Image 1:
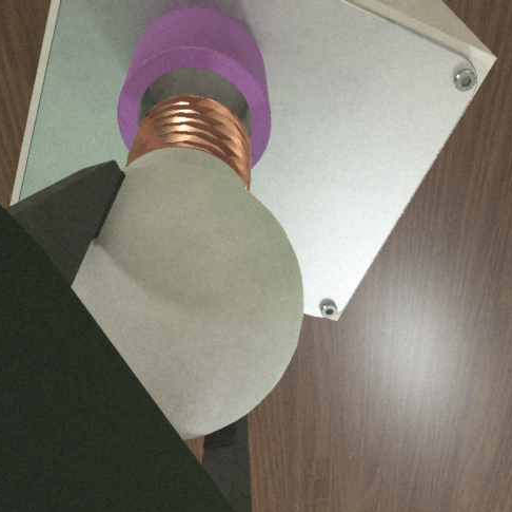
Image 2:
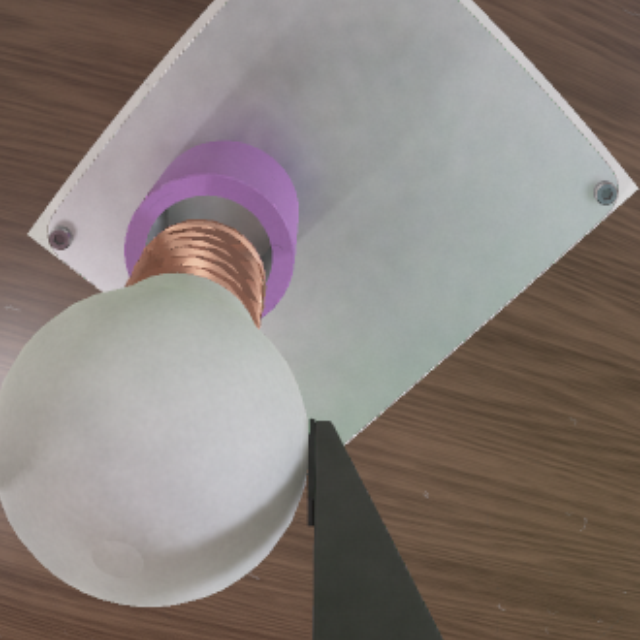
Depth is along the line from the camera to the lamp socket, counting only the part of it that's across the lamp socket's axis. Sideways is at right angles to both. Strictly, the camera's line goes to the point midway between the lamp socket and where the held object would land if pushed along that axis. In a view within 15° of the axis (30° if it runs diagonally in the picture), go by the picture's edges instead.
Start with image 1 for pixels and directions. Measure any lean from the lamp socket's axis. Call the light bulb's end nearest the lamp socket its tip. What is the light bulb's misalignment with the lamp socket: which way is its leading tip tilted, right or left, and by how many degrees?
Right, 2 degrees
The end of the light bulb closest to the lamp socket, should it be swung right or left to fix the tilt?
It should be swung left.
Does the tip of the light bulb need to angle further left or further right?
Further left
